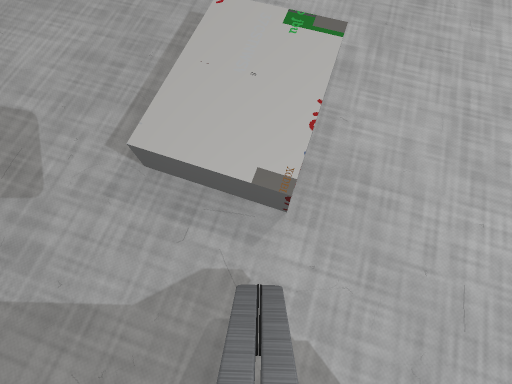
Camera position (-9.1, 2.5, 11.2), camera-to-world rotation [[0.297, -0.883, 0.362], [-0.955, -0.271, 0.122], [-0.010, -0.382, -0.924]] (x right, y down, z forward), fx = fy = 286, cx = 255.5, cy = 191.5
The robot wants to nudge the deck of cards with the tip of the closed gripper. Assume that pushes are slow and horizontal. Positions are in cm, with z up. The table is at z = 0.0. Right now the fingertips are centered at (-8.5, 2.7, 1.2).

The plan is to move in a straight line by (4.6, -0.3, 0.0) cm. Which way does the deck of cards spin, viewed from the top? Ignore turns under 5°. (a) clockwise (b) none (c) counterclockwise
c

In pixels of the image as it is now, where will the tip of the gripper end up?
(301, 173)

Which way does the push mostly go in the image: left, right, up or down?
up

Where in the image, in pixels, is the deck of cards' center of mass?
(248, 92)

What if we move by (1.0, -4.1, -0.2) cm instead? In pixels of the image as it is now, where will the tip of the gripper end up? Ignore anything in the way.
(386, 296)

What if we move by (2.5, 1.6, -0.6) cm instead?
(240, 212)

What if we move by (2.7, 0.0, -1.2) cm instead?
(279, 222)
